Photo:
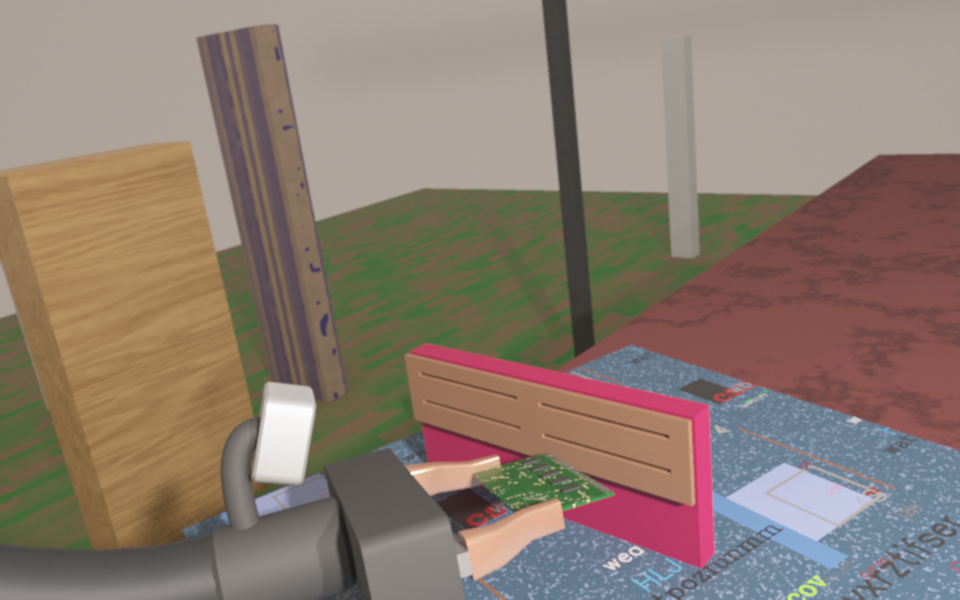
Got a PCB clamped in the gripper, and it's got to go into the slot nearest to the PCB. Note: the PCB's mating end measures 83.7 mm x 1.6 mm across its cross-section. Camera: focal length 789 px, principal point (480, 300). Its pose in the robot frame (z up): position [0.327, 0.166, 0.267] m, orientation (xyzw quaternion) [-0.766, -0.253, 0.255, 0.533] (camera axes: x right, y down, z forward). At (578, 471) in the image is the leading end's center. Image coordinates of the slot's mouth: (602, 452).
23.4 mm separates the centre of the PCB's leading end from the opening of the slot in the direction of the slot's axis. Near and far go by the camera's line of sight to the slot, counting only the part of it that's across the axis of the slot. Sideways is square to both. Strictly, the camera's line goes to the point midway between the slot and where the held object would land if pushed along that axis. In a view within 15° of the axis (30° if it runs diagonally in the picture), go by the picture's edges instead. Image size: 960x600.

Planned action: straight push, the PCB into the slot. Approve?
Not yet. Tilt the PCB's rear end 20° down in the image and 21° towards the camera, pivoting on its leading end. Roll it 12° clockwise, as seen from its rear end. Then push it straight in.
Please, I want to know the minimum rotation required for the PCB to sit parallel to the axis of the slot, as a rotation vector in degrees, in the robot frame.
[1, 0, 29]
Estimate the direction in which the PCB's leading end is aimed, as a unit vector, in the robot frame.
[0.48, 0.88, -0.01]
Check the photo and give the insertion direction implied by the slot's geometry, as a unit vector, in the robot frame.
[0.00, 1.00, 0.00]
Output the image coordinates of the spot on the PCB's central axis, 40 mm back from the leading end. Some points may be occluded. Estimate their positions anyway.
(509, 491)
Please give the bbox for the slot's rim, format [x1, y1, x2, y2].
[544, 434, 667, 473]
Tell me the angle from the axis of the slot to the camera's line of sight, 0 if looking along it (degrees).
45°
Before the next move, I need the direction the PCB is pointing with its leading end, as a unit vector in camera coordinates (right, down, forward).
[0.94, -0.20, 0.29]
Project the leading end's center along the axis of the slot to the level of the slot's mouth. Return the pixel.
(602, 452)
